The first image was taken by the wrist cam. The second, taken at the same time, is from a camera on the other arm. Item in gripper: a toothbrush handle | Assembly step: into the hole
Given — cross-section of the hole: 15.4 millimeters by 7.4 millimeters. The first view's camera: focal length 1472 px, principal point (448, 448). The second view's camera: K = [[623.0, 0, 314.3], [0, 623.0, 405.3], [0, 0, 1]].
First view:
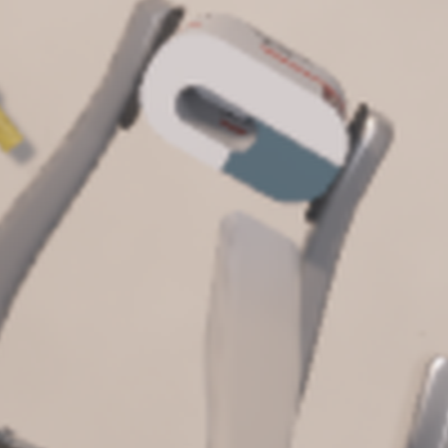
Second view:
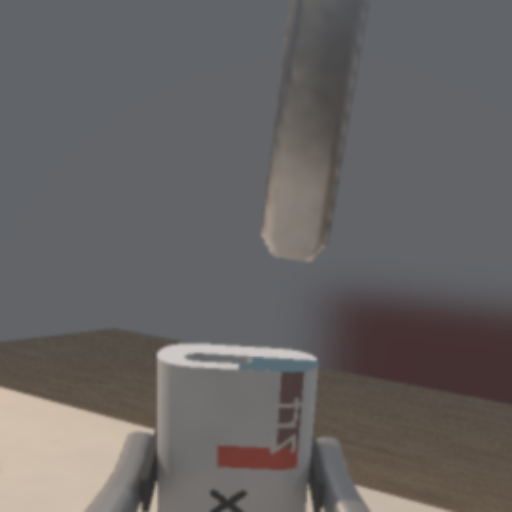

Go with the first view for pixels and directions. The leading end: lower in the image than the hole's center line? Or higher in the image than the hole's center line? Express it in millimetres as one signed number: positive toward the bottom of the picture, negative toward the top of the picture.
15.1
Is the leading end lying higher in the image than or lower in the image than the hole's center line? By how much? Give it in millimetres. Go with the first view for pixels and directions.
Lower, 15.1 mm
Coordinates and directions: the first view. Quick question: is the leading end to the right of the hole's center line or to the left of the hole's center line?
Right
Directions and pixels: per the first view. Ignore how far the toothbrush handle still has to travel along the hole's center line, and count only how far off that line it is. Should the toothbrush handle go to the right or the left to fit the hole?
It should go to the left.
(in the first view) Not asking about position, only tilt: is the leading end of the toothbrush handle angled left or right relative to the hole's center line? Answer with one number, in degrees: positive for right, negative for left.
-1.8
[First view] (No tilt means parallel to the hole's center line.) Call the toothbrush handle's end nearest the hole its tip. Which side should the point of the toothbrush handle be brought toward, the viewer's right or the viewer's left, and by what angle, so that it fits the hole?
The viewer's right, 1.8°
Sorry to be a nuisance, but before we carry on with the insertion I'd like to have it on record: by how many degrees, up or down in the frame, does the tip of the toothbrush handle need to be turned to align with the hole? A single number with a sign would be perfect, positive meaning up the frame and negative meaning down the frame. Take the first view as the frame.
-6.1°
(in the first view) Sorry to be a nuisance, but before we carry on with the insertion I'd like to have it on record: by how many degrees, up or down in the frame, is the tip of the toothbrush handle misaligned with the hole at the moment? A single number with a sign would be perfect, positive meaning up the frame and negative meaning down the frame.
+6.1°
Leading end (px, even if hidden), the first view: (260, 233)
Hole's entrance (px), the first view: (216, 117)
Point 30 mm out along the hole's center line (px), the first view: (199, 146)
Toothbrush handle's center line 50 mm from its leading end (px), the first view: (253, 355)
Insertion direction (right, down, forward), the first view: [-0.06, -0.36, 0.93]
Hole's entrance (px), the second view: (218, 358)
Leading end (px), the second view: (291, 257)
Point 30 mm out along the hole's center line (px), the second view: (222, 222)
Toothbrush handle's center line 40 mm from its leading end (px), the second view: (325, 34)
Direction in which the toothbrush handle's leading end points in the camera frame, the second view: [-0.16, 0.91, 0.39]
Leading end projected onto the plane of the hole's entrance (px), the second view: (283, 373)
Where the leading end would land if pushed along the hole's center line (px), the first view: (267, 202)
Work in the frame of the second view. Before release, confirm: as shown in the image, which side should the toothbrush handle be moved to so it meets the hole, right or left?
Left
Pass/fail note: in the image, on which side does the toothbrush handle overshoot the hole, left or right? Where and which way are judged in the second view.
Right
